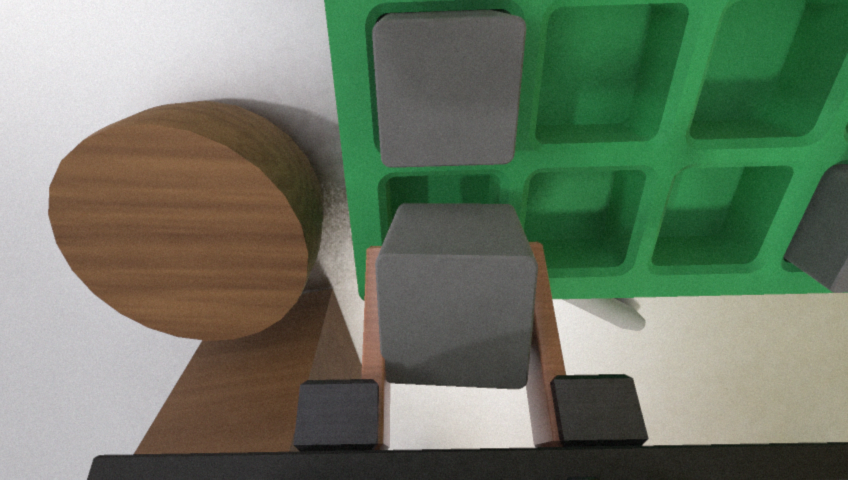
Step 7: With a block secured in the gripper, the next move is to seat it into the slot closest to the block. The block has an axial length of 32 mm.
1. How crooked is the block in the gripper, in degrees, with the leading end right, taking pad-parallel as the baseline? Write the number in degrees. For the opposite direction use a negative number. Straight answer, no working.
5
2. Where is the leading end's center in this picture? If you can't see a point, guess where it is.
(454, 256)
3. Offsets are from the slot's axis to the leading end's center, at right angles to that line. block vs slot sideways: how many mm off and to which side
2.1 mm, right
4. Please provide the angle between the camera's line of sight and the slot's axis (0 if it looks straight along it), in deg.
29
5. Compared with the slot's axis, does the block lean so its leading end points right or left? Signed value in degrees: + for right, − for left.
4
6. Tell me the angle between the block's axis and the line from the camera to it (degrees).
24
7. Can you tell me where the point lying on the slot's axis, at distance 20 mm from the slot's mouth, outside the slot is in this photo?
(448, 270)
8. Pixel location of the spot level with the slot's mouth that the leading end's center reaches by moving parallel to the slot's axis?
(451, 238)
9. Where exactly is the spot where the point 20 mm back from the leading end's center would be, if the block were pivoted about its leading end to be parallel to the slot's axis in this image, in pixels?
(462, 306)
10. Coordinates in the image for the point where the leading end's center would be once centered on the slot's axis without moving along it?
(445, 247)
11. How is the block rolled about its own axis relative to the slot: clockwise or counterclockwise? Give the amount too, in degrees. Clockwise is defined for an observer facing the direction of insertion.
0°
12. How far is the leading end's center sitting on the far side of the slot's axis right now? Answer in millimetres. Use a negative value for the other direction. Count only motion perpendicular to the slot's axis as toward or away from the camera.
3.2
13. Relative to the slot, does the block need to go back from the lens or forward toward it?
Forward toward the lens, 3.2 mm.
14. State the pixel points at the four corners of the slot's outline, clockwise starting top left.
(384, 179), (502, 176), (495, 273), (390, 276)
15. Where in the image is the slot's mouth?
(443, 229)
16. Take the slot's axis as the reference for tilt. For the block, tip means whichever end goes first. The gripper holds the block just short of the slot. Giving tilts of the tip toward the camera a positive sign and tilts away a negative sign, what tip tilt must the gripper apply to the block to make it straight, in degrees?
+9°
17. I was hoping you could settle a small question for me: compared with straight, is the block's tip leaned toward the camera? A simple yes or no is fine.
No
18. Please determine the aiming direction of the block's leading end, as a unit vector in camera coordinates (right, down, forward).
[0.10, -0.36, 0.93]
